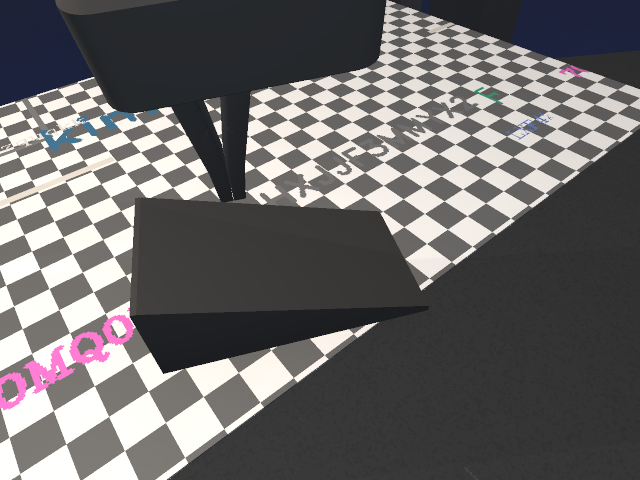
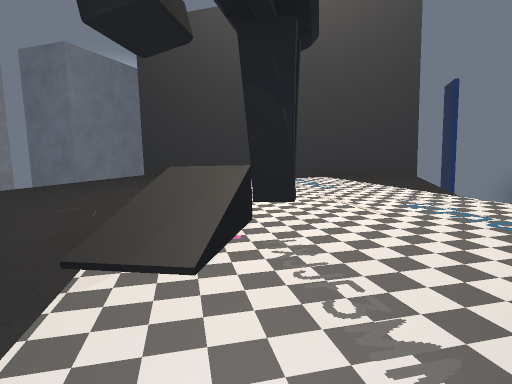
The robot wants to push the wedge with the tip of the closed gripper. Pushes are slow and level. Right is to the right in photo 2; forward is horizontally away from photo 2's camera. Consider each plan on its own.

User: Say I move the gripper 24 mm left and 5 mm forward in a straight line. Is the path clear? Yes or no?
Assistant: No

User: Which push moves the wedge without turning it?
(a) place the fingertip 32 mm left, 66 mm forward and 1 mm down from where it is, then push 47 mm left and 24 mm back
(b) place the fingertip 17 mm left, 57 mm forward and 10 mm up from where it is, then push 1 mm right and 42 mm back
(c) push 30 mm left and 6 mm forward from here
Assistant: (c)

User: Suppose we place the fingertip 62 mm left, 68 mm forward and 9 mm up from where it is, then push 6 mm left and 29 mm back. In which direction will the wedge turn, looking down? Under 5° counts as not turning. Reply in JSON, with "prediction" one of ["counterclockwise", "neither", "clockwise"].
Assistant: {"prediction": "counterclockwise"}

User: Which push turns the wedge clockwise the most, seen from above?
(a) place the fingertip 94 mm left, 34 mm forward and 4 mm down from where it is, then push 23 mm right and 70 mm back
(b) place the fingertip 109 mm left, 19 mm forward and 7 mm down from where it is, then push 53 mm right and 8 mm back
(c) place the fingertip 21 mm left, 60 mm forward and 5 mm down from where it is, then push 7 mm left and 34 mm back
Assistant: (c)

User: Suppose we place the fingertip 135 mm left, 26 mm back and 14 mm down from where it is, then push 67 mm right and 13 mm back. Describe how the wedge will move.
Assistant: It slides, and turns counterclockwise by about 25° (seen from above).
